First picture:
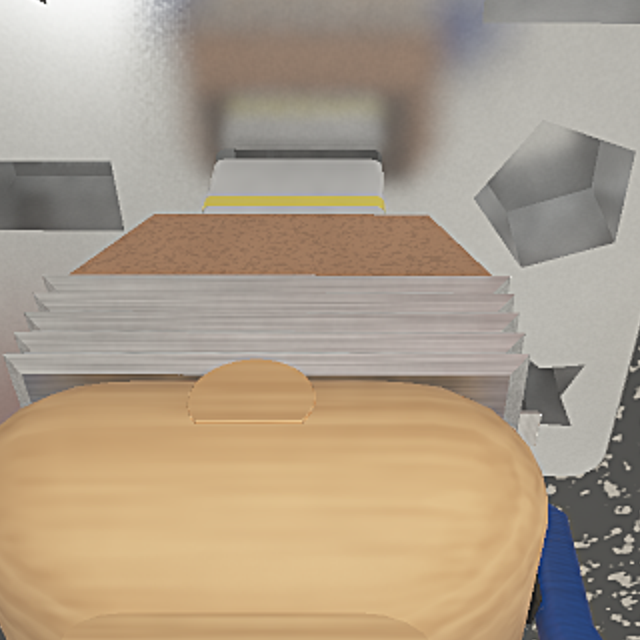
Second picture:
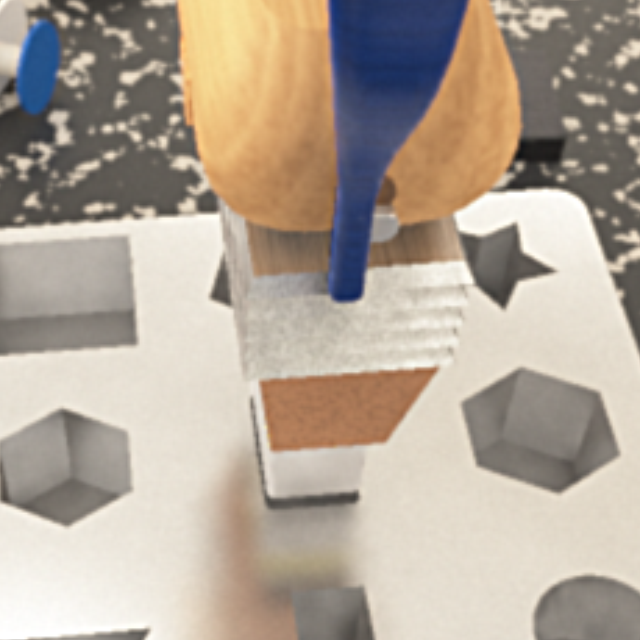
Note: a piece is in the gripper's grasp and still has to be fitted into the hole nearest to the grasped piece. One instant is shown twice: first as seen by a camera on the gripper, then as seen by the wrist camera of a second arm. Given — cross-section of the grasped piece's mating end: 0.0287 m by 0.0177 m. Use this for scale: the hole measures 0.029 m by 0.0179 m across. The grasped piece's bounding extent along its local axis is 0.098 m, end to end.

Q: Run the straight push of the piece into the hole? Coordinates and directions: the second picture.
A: Yes. It's lined up and straight, so slide it straight in.
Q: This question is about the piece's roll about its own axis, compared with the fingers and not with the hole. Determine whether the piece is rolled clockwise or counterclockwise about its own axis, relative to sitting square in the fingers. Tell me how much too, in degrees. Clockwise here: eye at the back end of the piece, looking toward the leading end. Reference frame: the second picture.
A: counterclockwise, 7°
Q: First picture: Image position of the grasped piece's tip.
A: (300, 203)
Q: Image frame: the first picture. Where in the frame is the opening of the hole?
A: (301, 197)
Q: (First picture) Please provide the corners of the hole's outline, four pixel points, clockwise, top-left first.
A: (215, 149), (382, 150), (380, 242), (225, 241)
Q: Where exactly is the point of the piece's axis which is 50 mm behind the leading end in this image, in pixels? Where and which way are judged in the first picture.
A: (283, 377)
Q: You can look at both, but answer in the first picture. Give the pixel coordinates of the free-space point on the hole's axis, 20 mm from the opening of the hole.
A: (295, 254)
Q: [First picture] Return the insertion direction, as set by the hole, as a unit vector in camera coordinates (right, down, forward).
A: [0.00, -0.67, 0.74]
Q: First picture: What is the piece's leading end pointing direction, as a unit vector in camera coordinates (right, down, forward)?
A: [0.00, -0.67, 0.74]
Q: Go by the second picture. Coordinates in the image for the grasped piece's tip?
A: (304, 438)
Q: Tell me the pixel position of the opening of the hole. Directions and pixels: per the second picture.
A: (303, 446)
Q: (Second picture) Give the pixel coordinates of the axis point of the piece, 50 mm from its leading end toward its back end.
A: (322, 236)
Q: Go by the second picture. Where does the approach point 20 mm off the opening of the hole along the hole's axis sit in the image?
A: (309, 376)
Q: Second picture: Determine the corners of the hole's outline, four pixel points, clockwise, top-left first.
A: (248, 394), (338, 387), (361, 503), (266, 510)
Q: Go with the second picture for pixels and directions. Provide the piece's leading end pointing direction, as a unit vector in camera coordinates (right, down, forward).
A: [0.02, 0.53, 0.85]
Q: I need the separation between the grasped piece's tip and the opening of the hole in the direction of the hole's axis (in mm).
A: 2.3 mm
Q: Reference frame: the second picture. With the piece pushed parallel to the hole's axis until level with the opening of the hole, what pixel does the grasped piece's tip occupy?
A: (303, 446)
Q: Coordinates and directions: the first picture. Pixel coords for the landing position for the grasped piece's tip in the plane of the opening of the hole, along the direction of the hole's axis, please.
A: (301, 197)
